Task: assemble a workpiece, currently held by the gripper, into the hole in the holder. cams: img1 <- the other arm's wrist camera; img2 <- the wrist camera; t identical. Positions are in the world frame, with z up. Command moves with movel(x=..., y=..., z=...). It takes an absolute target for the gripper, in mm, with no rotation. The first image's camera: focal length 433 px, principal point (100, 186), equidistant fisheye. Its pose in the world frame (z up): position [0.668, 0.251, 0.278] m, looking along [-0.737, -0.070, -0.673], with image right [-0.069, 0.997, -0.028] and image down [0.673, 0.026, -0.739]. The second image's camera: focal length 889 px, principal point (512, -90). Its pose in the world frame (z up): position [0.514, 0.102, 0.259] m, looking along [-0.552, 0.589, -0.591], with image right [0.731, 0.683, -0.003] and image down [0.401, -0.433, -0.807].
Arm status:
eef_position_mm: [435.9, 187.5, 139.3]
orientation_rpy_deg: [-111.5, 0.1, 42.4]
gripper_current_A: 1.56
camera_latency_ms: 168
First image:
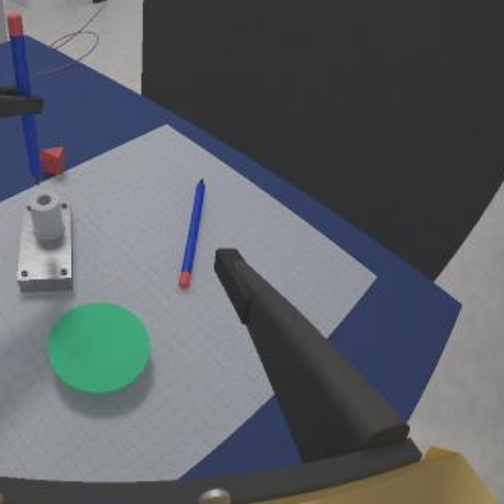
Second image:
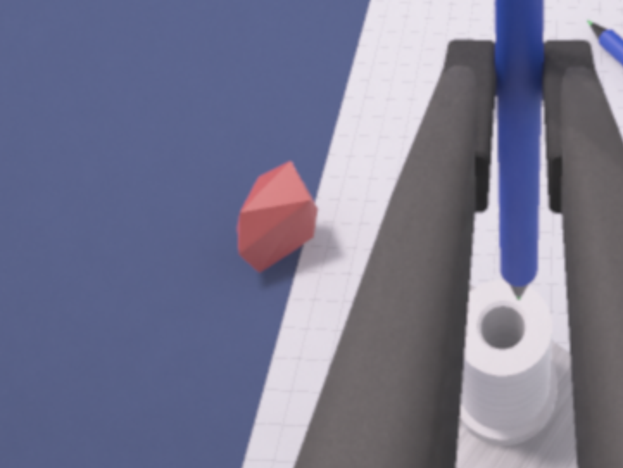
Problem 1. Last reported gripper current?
1.56 A
